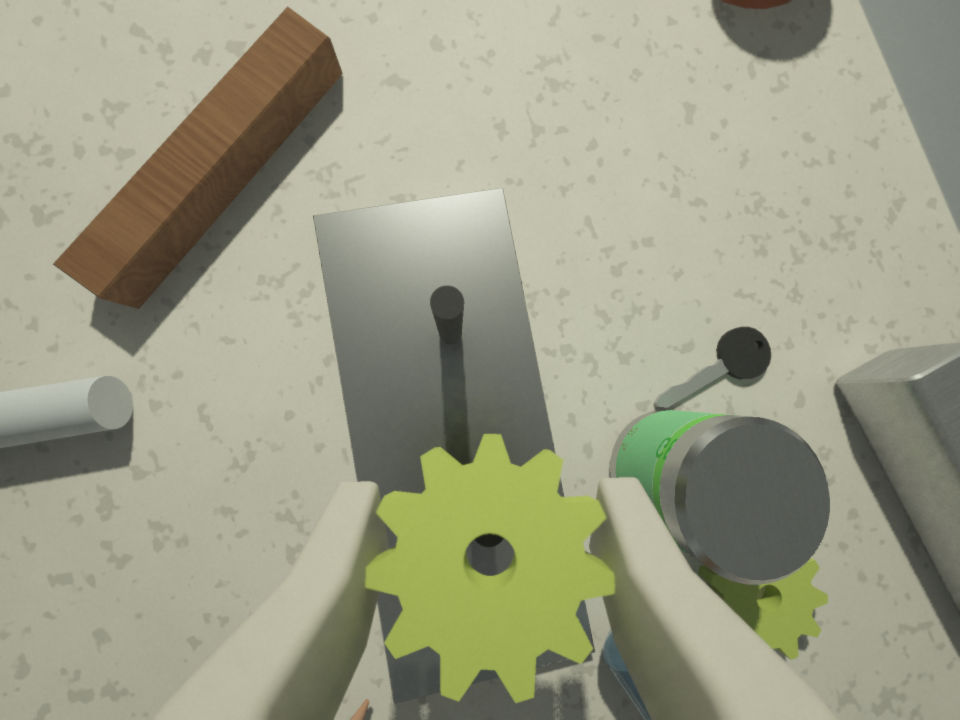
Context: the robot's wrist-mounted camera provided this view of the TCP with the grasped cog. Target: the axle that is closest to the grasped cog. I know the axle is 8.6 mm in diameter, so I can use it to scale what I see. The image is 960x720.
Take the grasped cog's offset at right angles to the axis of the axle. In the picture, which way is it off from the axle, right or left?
left
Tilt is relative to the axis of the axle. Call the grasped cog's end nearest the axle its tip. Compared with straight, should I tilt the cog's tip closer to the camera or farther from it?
Closer to the camera.
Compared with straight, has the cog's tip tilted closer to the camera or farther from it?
Farther from the camera.
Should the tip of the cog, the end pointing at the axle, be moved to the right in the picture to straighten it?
No
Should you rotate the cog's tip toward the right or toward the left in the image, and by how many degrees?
Toward the left, 3°
